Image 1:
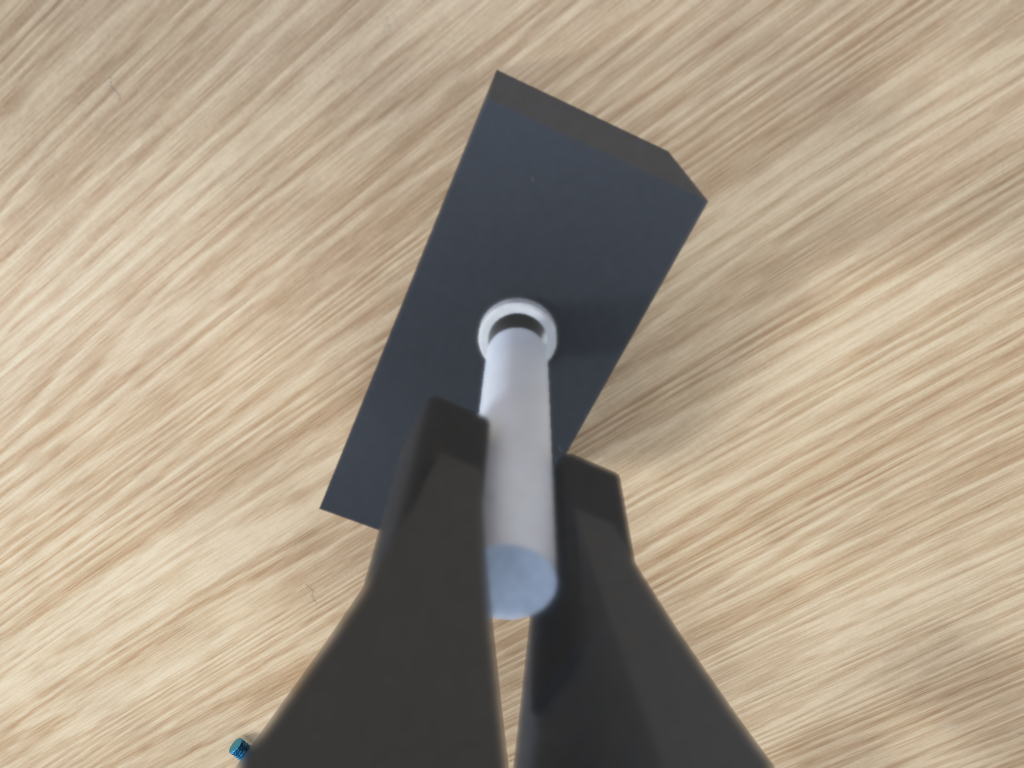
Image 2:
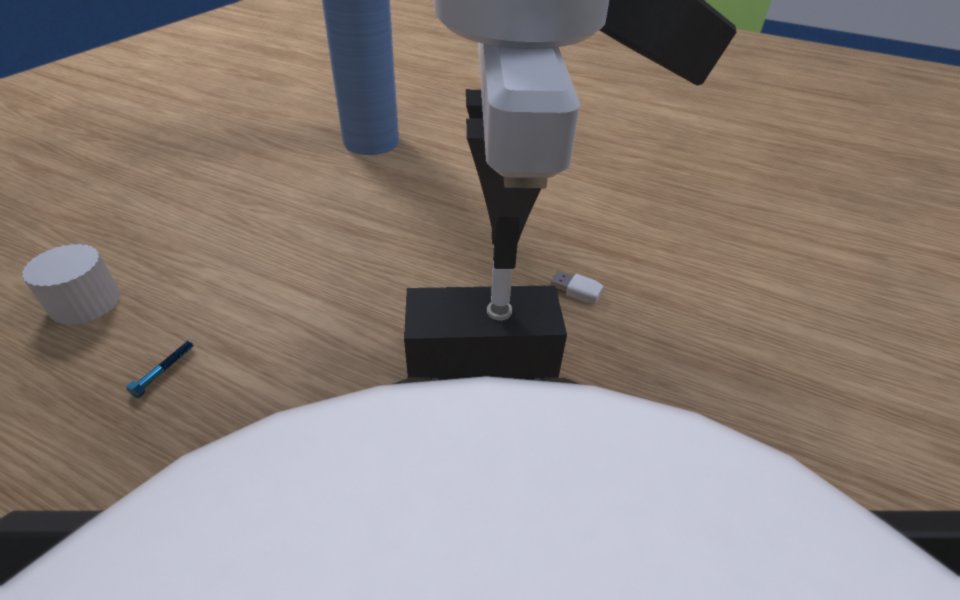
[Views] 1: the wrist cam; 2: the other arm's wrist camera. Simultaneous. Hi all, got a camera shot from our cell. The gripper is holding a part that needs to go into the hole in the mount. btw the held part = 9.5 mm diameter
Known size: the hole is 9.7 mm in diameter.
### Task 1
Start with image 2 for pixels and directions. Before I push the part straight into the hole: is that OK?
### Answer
Yes. It's lined up and straight, so guide it straight in.

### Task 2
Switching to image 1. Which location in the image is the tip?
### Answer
(517, 355)

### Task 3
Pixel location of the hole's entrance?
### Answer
(517, 340)

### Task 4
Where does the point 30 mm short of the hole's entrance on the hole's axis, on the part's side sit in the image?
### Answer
(513, 434)

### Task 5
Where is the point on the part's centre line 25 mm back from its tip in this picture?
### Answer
(513, 437)

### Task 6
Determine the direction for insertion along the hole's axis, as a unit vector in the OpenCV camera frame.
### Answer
[0.02, -0.46, 0.89]

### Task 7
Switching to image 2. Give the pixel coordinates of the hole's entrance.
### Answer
(499, 308)

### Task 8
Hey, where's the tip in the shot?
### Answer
(500, 299)

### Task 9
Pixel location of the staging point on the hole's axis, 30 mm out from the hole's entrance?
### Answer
(503, 262)

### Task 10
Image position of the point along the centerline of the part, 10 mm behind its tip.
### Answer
(501, 284)

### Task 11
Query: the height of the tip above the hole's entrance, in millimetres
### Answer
5.9

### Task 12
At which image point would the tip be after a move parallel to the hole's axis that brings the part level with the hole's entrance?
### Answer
(499, 308)

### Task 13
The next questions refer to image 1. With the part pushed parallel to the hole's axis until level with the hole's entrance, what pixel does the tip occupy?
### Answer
(517, 340)
